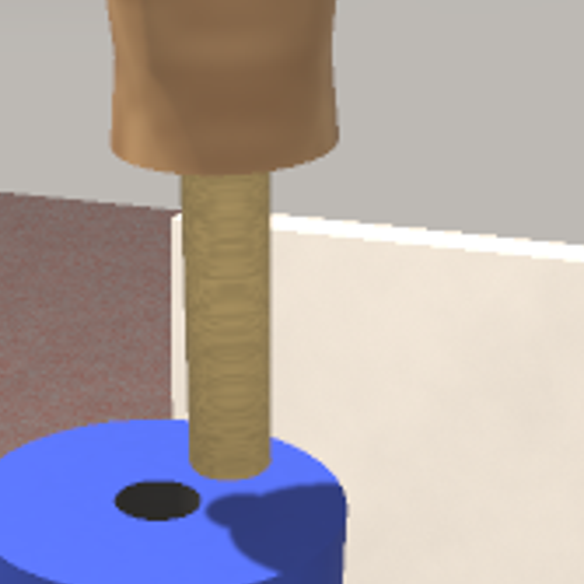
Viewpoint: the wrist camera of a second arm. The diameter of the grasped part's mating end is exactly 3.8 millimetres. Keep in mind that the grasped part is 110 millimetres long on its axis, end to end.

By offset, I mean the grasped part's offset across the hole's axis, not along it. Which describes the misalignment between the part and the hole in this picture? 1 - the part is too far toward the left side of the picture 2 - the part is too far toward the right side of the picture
2

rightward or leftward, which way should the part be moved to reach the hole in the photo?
leftward

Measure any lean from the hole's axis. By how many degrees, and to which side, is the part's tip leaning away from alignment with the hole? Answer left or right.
2.2 degrees, right

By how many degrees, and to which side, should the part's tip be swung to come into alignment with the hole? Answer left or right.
2.2 degrees, left

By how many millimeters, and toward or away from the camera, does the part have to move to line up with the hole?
1 mm away from the camera.

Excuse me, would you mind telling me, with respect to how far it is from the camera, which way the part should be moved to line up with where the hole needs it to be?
Farther from the camera
